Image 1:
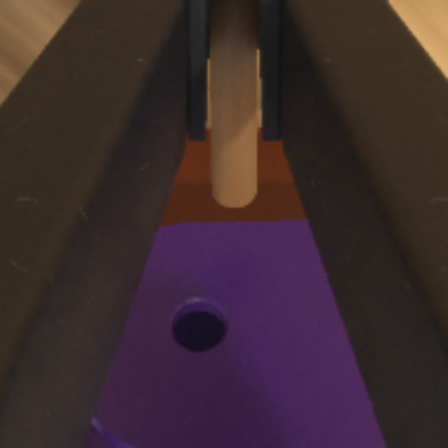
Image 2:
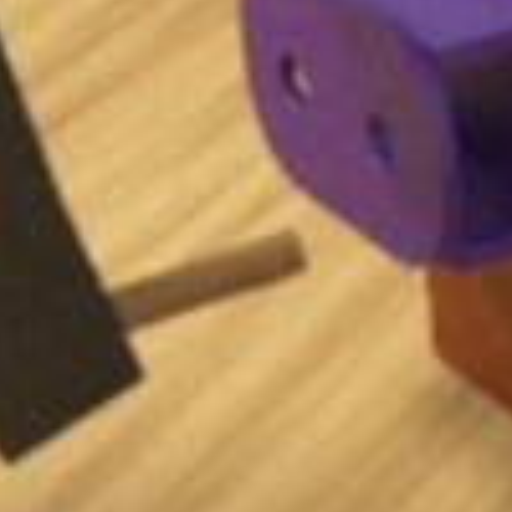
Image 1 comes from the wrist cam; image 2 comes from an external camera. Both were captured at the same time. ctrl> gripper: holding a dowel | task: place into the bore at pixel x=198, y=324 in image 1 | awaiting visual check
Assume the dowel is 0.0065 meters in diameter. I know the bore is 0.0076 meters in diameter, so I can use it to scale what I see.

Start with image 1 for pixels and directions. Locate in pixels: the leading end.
(234, 189)
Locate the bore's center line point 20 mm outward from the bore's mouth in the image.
(195, 236)
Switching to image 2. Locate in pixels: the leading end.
(296, 250)
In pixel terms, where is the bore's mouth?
(380, 142)
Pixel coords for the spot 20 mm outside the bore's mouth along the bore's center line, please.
(242, 183)
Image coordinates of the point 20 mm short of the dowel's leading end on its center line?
(156, 298)
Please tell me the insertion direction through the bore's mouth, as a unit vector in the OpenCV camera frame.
[0.82, -0.18, 0.54]
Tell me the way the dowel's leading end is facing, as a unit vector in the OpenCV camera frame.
[0.82, -0.21, 0.52]
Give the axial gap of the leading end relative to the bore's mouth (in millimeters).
11.4 mm
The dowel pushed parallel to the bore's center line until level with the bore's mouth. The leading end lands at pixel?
(372, 227)
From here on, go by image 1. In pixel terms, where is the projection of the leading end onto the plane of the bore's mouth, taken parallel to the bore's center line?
(234, 238)
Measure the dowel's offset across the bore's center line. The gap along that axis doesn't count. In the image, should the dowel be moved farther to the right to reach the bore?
No
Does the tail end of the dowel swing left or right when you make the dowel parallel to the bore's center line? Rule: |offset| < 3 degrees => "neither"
neither
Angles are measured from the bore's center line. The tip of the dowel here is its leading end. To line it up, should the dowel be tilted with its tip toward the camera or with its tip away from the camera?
Tilt it 2° with its tip away from the camera.
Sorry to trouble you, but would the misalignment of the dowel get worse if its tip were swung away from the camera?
No
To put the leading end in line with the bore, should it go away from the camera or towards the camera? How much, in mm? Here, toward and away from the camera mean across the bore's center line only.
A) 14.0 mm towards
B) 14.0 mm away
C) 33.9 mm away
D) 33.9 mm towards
A
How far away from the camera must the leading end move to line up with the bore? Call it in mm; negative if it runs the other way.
-14.0
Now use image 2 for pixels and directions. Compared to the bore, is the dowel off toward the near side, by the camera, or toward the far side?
Toward the far side, 10.7 mm.
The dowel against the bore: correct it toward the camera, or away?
toward the camera
